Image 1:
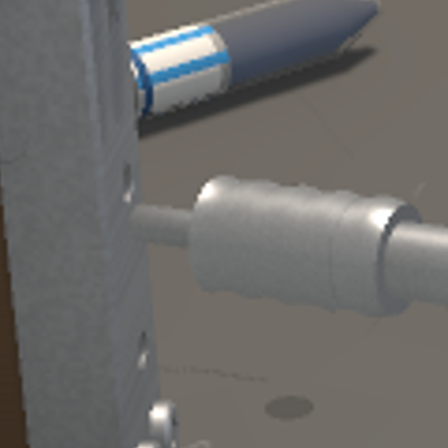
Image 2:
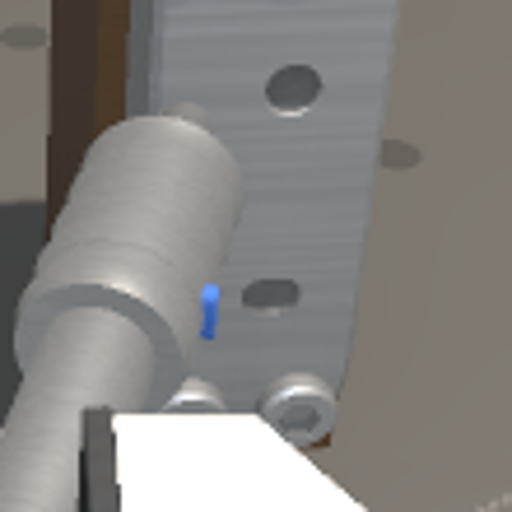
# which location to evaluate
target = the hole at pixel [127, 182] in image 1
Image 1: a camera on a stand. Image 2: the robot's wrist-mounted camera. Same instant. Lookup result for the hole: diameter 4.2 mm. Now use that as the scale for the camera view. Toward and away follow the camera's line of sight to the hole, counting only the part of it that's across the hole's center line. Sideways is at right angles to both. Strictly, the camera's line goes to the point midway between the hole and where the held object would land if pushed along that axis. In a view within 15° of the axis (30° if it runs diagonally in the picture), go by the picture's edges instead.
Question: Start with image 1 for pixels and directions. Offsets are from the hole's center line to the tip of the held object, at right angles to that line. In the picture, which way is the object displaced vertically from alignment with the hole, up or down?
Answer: Down

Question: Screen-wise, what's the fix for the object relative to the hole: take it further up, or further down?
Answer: Take it further up on the screen.

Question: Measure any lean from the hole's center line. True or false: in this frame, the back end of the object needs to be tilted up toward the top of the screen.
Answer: True

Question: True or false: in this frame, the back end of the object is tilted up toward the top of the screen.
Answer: False

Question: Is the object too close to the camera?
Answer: Yes.

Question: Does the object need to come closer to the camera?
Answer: No.

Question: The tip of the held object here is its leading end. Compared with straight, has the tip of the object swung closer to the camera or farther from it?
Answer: farther

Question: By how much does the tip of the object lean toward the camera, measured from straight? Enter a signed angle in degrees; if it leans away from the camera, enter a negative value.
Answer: -20°

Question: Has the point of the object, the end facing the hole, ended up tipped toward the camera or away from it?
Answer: Away from it
